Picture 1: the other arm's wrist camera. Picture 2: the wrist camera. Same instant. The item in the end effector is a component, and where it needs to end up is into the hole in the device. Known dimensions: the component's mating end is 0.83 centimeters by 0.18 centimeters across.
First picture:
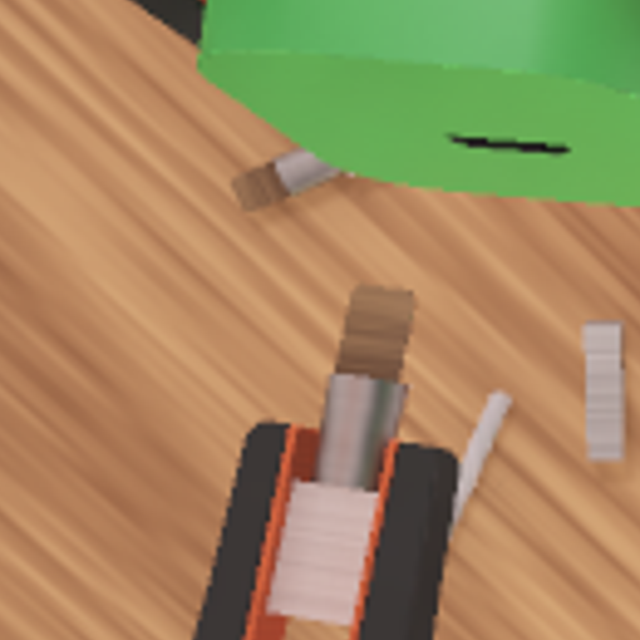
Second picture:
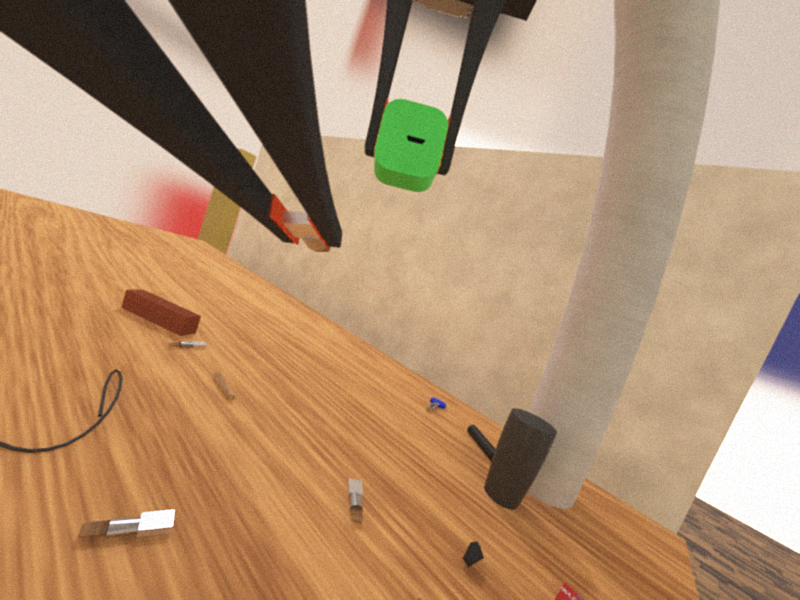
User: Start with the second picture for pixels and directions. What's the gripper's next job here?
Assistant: Swing the component's tail end 4 deg right, pivoting on its leading end. Roll it 10 deg clockwise, as seen from its tail end. Move the component 43 mm right and 58 mm farther from the camera. Then push it straight in.
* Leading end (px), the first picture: [388, 288]
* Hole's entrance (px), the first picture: [510, 145]
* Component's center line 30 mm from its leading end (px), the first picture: [335, 544]
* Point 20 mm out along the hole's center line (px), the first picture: [478, 405]
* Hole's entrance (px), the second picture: [415, 140]
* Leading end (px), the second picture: [322, 250]
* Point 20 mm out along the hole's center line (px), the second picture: [422, 112]
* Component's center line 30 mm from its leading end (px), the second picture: [305, 226]
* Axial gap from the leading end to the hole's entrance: 2 mm
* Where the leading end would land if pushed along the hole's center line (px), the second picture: [323, 251]
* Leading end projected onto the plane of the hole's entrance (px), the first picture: [390, 271]
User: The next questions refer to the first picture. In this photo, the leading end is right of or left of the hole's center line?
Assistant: Left
